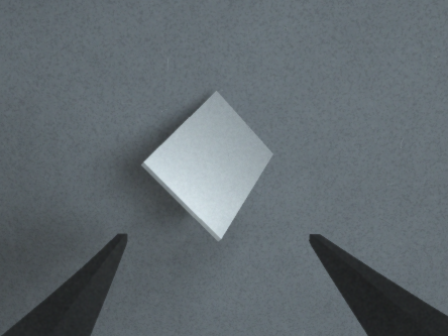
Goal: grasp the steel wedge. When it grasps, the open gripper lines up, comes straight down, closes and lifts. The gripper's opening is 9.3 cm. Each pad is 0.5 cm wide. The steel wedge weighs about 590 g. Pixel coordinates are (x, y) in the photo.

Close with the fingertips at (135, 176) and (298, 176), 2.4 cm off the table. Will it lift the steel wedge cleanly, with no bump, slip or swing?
No.
